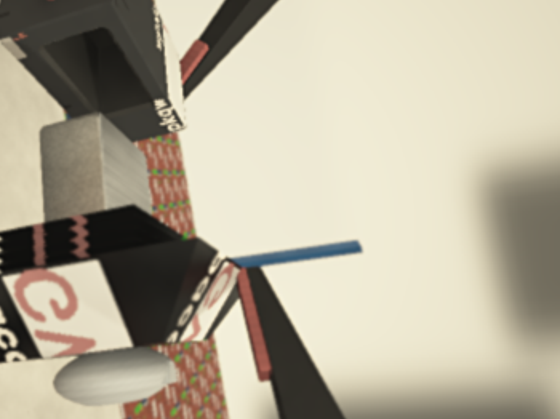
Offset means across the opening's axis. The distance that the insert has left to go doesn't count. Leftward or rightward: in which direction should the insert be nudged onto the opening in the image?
Rightward
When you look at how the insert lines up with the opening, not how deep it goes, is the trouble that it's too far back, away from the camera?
Yes
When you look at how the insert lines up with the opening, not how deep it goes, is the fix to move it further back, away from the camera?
No
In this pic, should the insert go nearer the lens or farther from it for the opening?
Nearer
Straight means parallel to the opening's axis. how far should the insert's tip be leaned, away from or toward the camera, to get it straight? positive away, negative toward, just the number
+8°
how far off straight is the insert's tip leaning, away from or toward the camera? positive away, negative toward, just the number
-8°
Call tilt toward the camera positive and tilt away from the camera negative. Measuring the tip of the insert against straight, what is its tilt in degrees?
+8°
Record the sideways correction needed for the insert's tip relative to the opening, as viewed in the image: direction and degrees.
Right, 3°
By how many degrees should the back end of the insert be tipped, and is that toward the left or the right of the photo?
3°, toward the left.
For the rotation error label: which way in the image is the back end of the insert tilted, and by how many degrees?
Right, 3°
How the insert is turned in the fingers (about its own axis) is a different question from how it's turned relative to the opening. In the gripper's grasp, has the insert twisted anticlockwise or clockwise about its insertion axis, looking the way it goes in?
Anticlockwise
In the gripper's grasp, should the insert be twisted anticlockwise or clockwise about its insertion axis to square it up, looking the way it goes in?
Clockwise
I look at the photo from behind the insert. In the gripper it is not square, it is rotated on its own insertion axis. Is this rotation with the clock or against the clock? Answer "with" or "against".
against
